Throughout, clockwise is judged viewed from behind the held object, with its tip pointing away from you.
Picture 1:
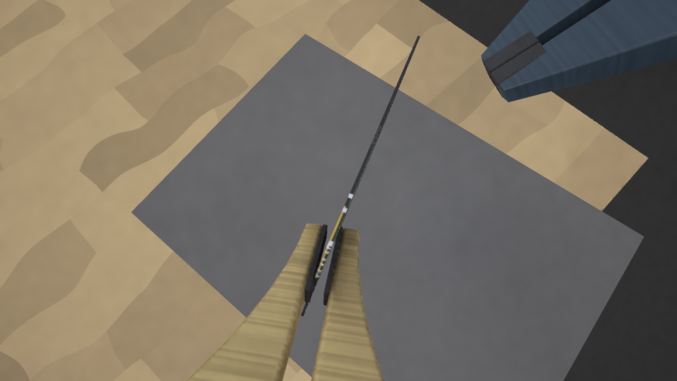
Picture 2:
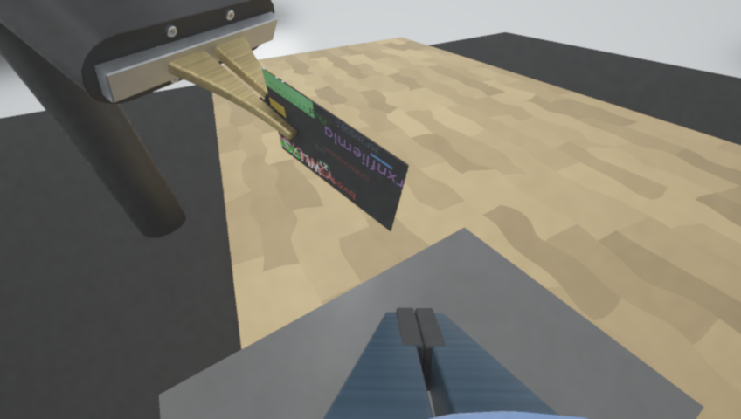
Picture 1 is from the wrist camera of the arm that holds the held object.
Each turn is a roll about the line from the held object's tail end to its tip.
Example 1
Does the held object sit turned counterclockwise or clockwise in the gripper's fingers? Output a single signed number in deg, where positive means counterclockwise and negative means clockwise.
-11
